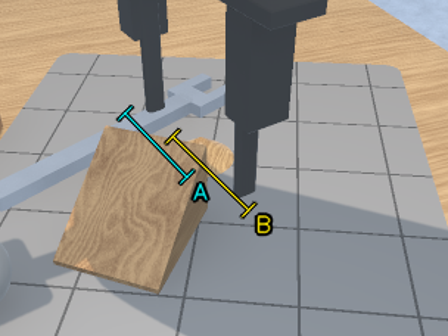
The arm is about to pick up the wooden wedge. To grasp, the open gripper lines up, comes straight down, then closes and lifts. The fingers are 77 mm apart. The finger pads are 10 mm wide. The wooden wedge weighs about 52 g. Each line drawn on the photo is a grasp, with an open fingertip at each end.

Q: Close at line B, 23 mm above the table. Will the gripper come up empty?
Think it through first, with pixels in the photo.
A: Open fingertips: (172, 136) and (248, 210)
Way in: clear.
The fingers overlap it by 19 mm from their tips.
They only catch its edge, so the first finger pushes it aside.
Answer: Yes.
